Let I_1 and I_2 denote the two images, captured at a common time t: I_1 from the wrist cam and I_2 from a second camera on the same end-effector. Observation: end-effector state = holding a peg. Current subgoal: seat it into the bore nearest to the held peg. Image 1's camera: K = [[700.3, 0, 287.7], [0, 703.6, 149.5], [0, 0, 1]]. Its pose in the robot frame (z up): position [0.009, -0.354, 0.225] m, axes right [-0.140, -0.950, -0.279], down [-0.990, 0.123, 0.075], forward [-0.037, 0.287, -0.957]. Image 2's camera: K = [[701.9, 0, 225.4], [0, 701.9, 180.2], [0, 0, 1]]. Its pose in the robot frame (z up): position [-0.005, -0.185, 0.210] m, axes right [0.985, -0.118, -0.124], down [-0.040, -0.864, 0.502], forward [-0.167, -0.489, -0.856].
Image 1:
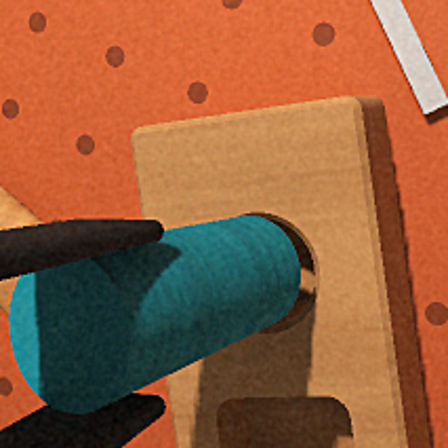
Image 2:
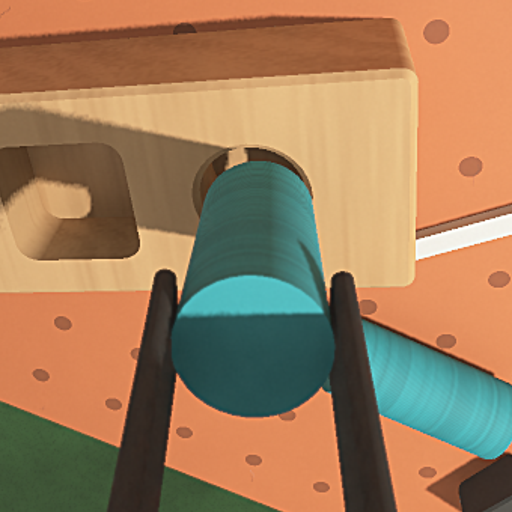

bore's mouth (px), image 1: (260, 273)
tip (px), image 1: (250, 271)
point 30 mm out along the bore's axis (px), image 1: (220, 304)
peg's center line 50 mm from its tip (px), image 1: (126, 312)
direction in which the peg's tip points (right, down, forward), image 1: [0.46, -0.01, 0.89]
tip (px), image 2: (258, 213)
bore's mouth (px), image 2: (251, 198)
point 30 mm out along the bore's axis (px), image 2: (240, 262)
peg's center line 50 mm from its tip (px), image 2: (254, 304)
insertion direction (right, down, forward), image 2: [0.12, -0.50, 0.86]
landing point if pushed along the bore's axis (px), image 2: (260, 198)
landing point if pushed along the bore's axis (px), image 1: (260, 264)
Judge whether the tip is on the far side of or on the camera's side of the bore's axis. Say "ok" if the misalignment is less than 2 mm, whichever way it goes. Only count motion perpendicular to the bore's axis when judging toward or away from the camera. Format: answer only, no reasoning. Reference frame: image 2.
ok
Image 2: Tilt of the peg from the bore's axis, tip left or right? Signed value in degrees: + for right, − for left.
-2
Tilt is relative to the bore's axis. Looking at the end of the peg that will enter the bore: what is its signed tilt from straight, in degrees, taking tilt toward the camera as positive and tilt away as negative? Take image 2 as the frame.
-12°
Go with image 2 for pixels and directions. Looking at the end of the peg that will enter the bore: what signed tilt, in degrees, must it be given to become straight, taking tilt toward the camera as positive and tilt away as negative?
12°
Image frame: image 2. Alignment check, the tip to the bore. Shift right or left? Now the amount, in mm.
left, 2.4 mm
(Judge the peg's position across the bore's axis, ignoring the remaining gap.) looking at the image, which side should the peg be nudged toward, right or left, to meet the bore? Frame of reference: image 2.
left
